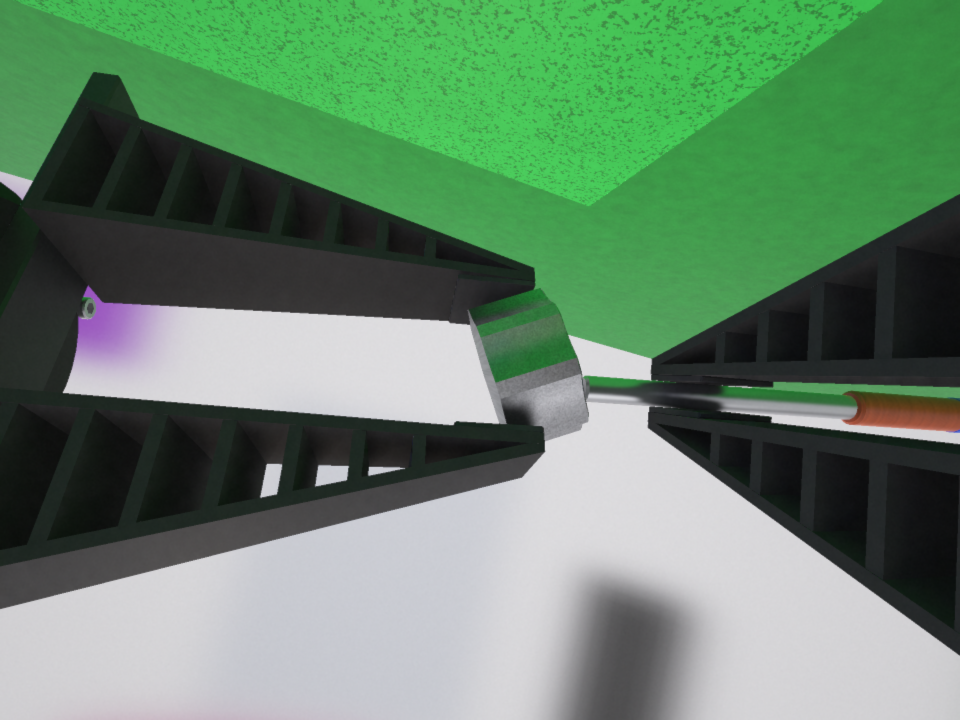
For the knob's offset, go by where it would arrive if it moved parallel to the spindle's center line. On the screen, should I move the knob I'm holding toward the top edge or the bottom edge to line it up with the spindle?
bottom
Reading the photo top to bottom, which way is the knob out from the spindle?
Toward the top
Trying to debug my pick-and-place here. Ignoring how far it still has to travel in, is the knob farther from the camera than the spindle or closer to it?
Closer
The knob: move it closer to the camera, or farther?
Farther
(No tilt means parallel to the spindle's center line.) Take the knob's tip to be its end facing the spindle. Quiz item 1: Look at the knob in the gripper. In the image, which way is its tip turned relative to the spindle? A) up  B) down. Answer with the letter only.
A
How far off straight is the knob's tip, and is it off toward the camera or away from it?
5.2°, toward the camera
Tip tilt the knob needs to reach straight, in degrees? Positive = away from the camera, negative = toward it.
+5.2°
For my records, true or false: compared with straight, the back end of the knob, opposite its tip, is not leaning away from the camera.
False
